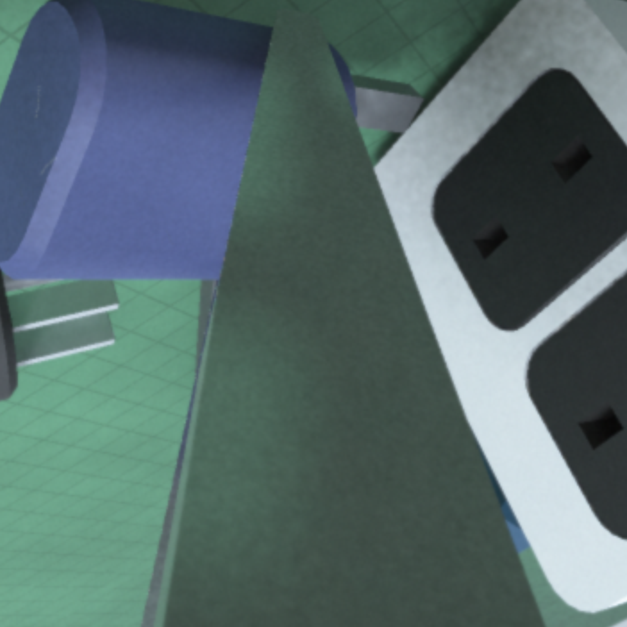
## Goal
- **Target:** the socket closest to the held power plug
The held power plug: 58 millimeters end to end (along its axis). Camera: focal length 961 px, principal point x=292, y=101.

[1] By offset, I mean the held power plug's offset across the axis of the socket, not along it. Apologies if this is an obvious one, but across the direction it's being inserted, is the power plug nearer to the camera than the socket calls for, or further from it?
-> further
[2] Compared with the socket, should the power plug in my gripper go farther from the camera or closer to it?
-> It should go closer to the camera.
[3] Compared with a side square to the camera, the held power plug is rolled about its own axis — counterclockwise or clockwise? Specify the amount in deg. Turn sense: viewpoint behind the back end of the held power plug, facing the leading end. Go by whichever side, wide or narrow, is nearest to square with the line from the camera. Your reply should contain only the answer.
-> clockwise, 32°
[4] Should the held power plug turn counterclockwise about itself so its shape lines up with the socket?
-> no
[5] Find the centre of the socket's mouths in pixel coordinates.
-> x=529, y=200
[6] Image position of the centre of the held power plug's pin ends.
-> x=377, y=167
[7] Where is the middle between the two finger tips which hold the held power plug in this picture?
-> x=266, y=140
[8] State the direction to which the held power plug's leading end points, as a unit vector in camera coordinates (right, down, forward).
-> [0.78, 0.11, 0.61]
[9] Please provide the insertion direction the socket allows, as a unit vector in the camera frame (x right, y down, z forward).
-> [0.78, 0.11, 0.61]
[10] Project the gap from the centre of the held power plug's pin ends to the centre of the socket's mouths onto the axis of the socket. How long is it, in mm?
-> 34.1 mm
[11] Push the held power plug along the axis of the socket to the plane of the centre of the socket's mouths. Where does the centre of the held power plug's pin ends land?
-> x=516, y=181
